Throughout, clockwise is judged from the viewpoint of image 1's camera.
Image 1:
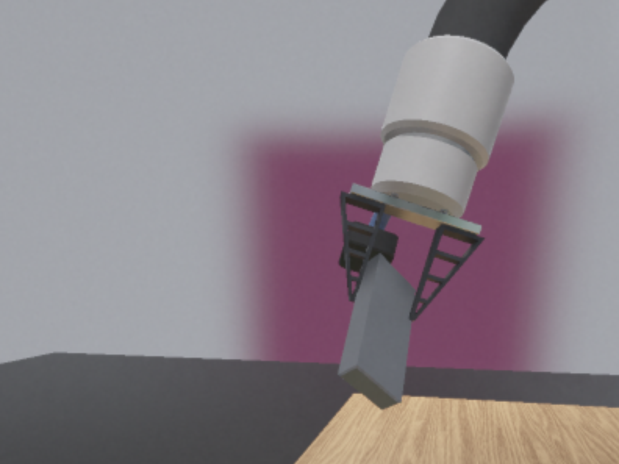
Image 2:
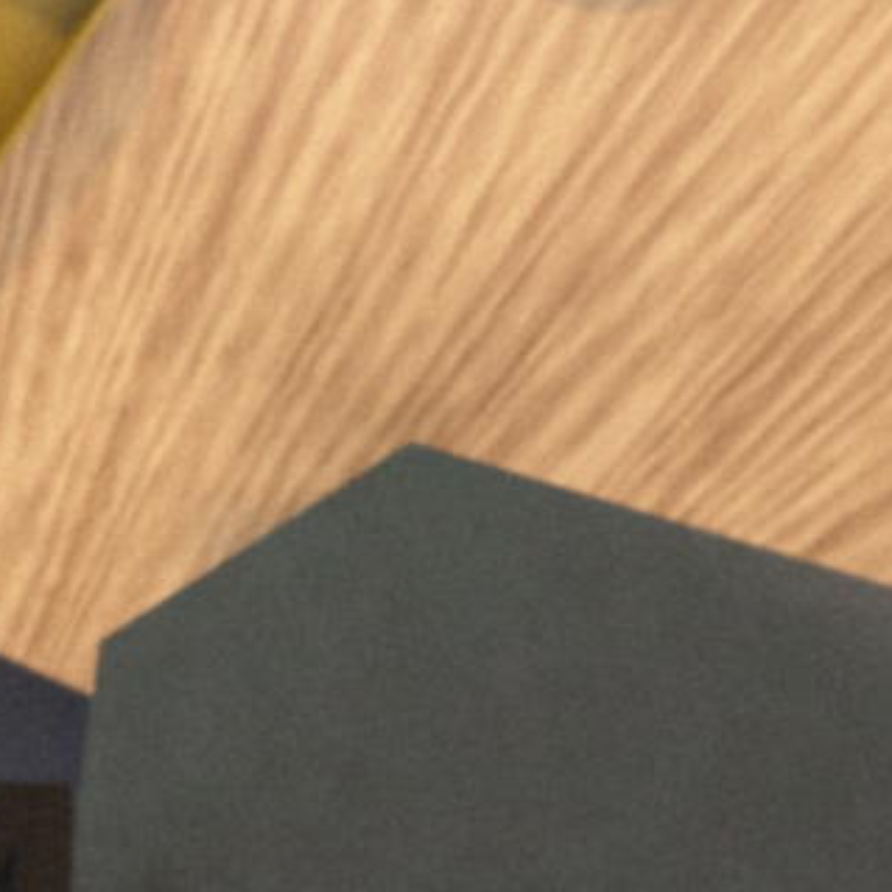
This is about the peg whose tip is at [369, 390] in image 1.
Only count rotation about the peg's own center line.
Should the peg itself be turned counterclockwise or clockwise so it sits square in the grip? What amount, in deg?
counterclockwise, 31 degrees
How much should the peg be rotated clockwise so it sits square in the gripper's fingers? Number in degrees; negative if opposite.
-31
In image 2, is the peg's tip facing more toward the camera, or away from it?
away
